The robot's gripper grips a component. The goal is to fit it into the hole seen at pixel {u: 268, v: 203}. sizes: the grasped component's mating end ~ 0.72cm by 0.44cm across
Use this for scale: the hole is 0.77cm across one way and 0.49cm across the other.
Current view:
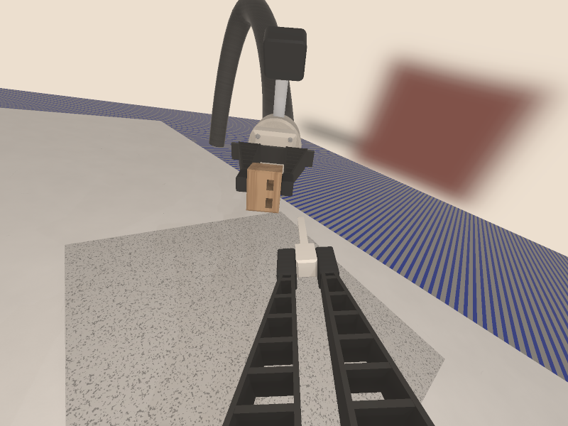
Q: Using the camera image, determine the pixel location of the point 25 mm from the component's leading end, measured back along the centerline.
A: (303, 239)
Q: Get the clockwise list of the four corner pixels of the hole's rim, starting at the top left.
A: (265, 197), (272, 198), (271, 208), (265, 207)
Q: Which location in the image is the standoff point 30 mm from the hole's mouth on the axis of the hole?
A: (264, 220)
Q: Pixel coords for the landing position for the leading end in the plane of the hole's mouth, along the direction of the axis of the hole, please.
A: (300, 215)
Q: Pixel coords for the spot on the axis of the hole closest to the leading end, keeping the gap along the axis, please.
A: (267, 208)
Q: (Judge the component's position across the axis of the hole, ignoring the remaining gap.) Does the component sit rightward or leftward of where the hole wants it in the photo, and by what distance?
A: Rightward, 23 mm
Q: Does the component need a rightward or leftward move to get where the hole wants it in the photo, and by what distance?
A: Leftward, 23 mm
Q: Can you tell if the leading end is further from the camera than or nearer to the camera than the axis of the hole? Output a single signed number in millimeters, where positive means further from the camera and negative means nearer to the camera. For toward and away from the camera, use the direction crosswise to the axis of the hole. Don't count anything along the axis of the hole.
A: 9
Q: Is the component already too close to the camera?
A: No
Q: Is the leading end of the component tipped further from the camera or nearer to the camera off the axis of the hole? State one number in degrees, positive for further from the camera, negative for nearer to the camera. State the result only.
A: 0.0
